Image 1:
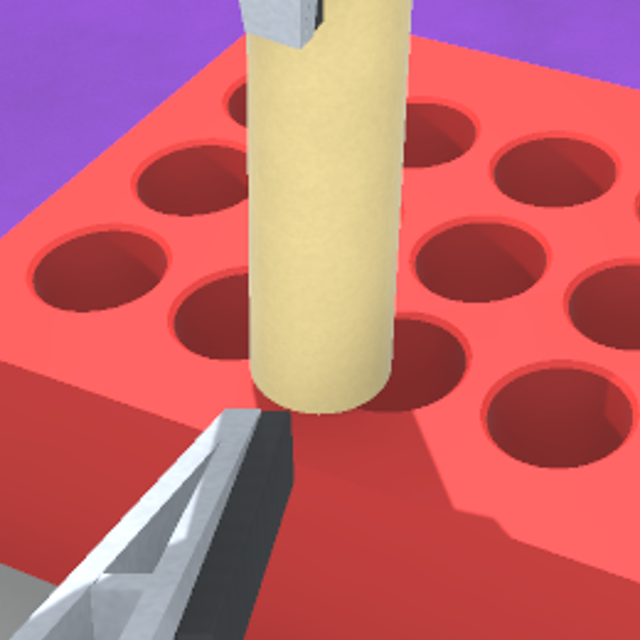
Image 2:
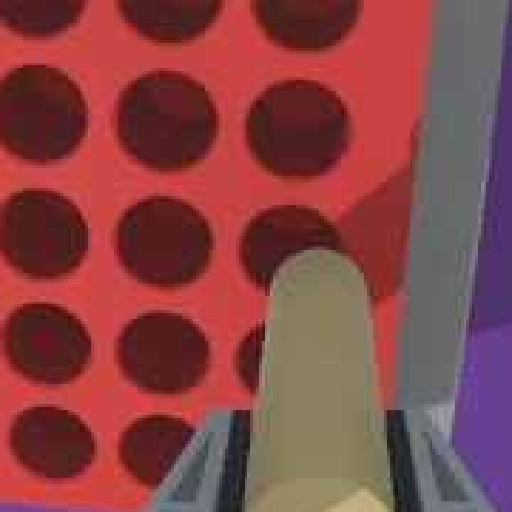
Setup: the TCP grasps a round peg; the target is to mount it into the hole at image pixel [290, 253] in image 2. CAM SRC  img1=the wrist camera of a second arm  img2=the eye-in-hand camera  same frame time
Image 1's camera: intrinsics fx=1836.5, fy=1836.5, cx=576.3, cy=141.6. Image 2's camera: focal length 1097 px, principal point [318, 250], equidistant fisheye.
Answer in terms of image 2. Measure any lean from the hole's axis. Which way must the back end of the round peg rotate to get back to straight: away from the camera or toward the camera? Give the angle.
Away from the camera, 7°
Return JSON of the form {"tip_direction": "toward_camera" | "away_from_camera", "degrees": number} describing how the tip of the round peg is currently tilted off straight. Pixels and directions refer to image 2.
{"tip_direction": "away_from_camera", "degrees": 7}
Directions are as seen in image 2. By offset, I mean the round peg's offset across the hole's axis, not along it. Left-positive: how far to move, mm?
5 mm
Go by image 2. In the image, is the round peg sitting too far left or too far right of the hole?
Right
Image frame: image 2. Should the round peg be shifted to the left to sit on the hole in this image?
Yes
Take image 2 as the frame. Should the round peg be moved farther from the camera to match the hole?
No
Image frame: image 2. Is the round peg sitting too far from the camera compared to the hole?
Yes
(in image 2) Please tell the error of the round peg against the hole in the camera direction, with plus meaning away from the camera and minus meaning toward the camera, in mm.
+7 mm
